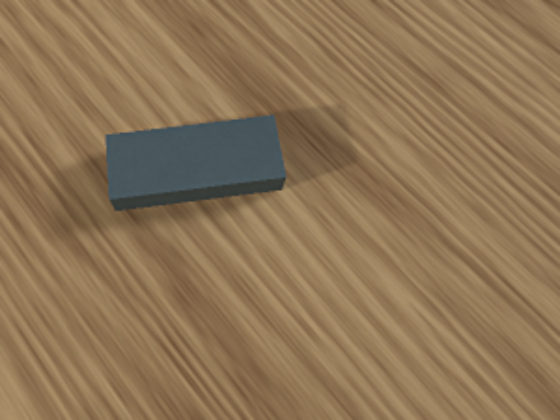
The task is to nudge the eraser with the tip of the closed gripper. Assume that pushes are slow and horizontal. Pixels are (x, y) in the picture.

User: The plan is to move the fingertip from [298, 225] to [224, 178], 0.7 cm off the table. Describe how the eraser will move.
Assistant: It slides, and turns counterclockwise by about 20° (seen from above).
